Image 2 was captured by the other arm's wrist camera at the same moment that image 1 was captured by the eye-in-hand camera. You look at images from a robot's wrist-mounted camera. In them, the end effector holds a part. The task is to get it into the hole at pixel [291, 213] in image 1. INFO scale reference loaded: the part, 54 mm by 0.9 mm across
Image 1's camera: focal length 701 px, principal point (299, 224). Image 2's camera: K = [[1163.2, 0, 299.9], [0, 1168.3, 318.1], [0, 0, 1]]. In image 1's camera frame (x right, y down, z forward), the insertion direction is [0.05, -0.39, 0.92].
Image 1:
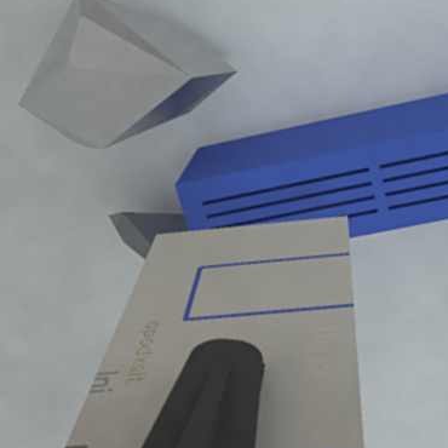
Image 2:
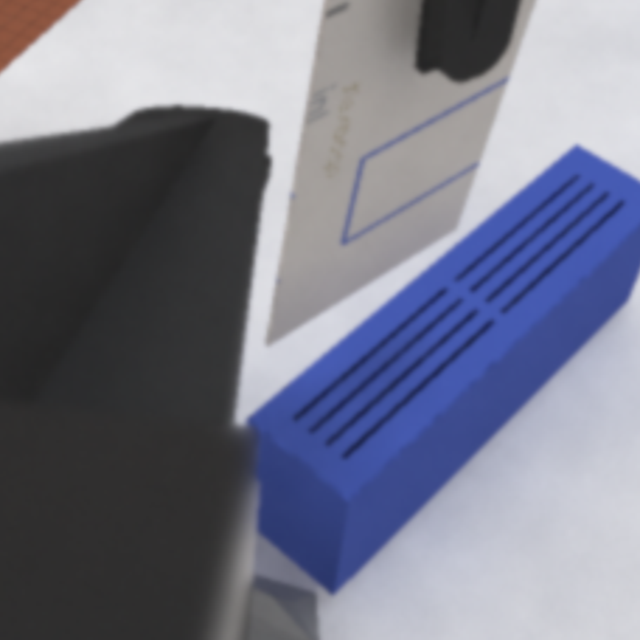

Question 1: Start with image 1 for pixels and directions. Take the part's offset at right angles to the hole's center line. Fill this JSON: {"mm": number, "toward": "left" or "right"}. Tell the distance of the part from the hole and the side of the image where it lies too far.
{"mm": 11, "toward": "left"}
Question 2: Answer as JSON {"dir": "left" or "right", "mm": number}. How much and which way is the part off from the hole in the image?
{"dir": "left", "mm": 11}
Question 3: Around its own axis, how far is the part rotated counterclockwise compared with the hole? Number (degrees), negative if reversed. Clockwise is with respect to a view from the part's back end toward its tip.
-6
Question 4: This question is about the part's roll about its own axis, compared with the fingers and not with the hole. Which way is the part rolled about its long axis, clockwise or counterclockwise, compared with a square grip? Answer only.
counterclockwise
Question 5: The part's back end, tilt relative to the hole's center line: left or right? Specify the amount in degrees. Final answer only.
2° right
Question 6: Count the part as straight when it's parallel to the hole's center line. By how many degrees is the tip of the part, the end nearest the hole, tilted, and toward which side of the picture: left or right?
2° to the left
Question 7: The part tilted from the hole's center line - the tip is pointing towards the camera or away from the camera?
towards
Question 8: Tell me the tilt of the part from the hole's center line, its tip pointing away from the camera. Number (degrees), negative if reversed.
-5
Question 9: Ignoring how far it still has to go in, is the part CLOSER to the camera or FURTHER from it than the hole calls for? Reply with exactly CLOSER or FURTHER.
CLOSER
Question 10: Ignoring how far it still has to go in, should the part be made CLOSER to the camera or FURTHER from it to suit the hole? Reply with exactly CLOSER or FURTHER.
FURTHER
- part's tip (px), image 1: (251, 226)
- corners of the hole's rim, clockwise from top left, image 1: (211, 227), (371, 195), (372, 199), (213, 231)
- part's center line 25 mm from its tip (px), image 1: (242, 274)
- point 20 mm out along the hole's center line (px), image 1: (286, 239)
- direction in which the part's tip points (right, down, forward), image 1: [0.03, -0.47, 0.88]
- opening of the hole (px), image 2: (405, 373)
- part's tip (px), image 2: (365, 284)
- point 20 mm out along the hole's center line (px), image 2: (417, 315)
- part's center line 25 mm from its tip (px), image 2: (387, 202)
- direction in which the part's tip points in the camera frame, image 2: [-0.12, 0.60, 0.79]
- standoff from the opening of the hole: 28 mm
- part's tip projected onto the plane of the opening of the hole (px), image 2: (353, 368)
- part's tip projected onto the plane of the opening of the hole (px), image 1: (261, 191)
